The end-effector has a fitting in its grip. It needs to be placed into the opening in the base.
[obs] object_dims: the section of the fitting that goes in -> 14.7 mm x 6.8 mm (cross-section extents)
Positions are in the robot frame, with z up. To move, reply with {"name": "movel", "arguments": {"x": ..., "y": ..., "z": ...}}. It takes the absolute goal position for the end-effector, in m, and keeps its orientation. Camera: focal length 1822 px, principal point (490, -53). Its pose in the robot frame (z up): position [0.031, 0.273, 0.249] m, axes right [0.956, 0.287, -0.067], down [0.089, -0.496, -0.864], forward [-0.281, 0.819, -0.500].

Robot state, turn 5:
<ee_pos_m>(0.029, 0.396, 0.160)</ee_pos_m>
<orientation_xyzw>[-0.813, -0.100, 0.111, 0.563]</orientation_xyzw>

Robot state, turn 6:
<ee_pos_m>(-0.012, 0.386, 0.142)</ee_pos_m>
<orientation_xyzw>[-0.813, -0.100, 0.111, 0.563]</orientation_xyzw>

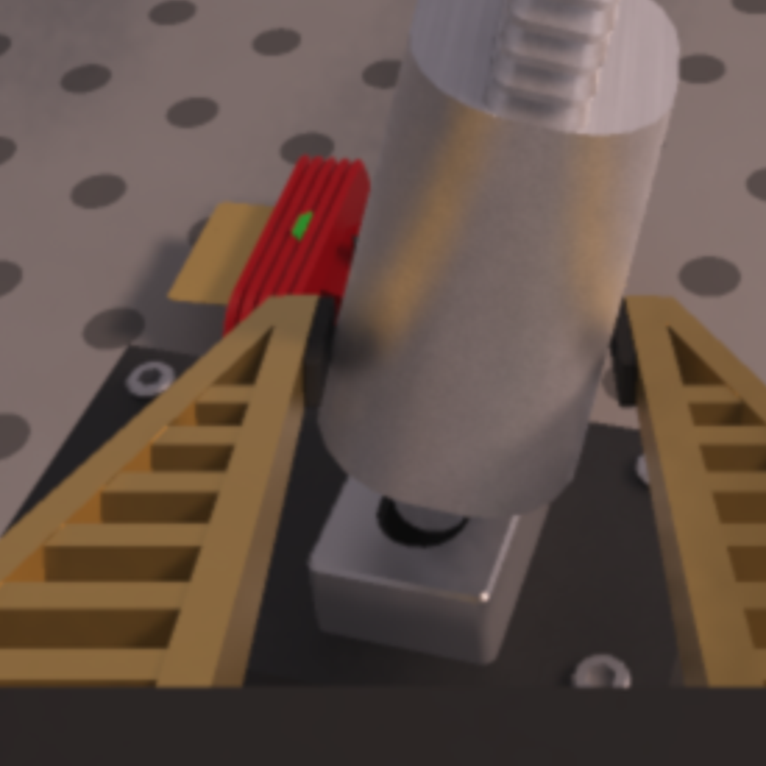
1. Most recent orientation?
[-0.813, -0.100, 0.111, 0.563]

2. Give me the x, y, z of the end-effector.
(-0.012, 0.386, 0.142)
